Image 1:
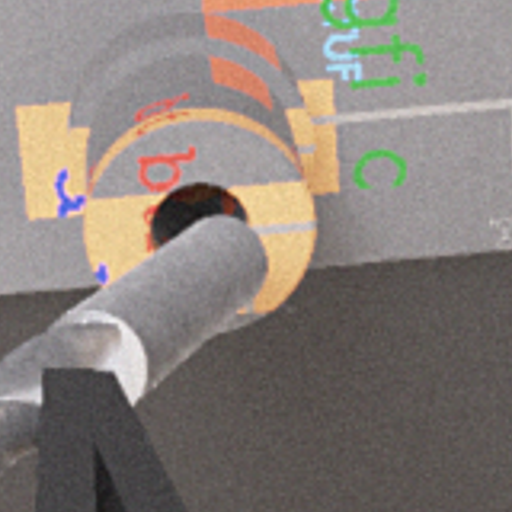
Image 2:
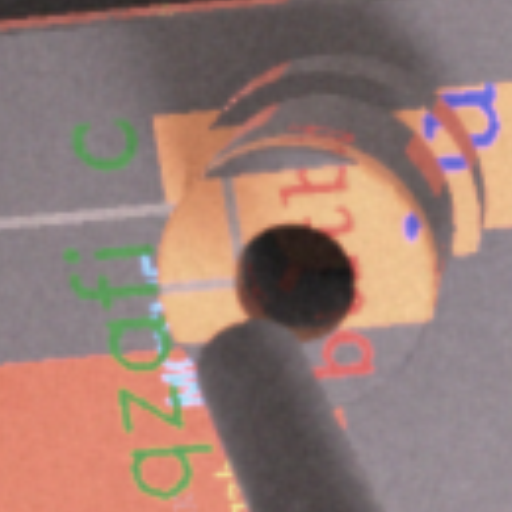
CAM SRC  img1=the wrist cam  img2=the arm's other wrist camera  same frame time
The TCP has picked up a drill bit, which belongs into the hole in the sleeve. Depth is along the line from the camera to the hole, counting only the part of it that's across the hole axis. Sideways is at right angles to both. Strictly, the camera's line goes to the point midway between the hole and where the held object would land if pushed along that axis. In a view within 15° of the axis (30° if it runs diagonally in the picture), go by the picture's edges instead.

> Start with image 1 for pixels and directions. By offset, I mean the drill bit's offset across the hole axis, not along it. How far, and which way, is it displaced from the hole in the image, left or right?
1.9 mm right

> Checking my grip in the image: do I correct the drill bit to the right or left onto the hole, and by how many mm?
Left, 1.9 mm

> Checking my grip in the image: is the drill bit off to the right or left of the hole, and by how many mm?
Right, 1.9 mm

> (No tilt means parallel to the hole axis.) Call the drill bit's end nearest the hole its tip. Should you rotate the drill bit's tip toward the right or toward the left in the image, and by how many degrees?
Toward the left, 17°

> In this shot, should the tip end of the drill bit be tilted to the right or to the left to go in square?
It should be tilted to the left.

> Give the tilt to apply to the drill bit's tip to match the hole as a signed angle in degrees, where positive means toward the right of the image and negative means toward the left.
-17°

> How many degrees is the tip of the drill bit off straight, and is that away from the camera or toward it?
12°, away from the camera

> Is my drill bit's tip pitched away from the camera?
Yes.

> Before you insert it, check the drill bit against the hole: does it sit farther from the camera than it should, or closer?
Closer
